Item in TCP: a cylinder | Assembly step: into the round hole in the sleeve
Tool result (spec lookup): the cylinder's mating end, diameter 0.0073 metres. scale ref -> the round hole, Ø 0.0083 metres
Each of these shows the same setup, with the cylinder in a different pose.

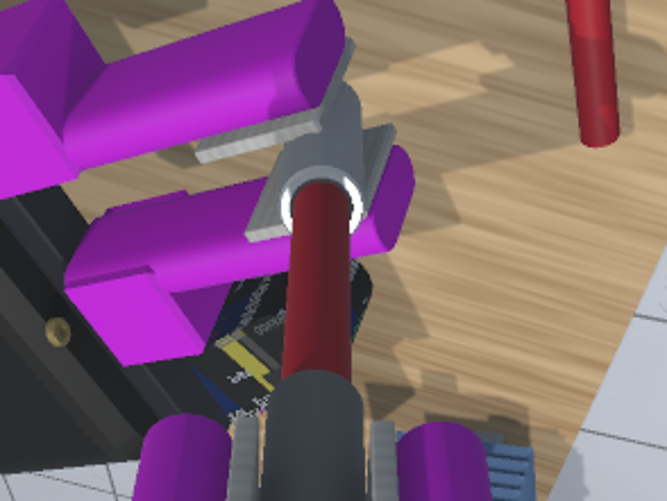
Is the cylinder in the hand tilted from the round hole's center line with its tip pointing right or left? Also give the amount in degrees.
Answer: 0°

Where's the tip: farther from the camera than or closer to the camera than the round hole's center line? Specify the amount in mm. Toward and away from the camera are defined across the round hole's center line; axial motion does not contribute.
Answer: 0.0 mm
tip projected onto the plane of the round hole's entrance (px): (321, 208)
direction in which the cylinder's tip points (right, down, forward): [0.03, -0.65, 0.76]

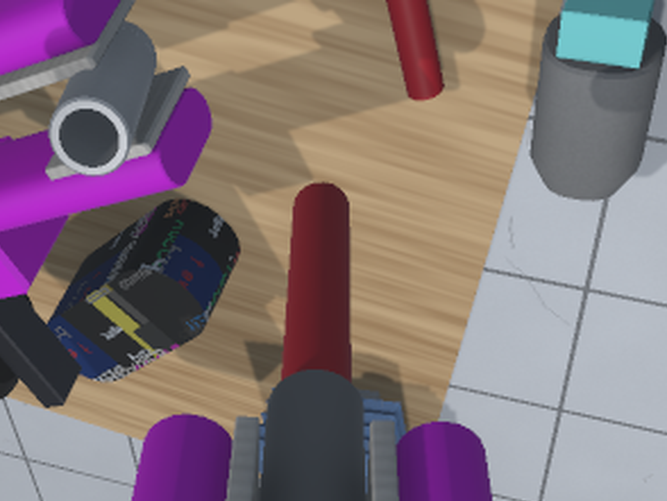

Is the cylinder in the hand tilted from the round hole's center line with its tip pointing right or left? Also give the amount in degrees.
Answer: 0°
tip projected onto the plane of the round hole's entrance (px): (322, 162)
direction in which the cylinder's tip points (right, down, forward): [0.03, -0.65, 0.76]

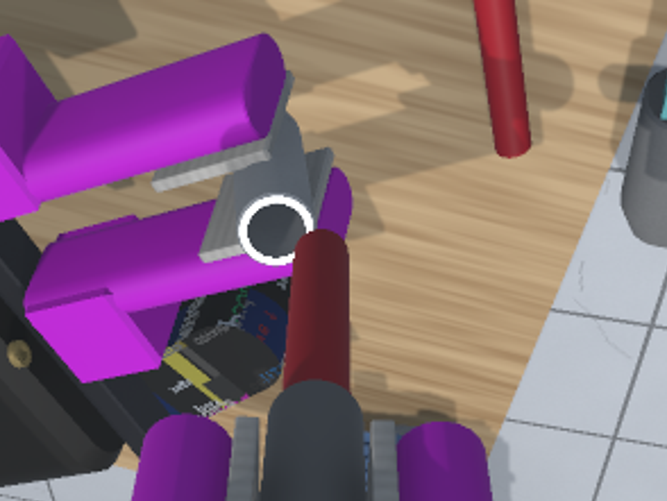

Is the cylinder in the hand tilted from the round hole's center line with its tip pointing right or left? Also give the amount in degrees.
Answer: 4° right

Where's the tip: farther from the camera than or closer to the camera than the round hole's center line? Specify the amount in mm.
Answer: 1.4 mm closer
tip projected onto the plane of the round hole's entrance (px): (314, 216)
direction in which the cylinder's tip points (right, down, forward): [0.03, -0.56, 0.83]
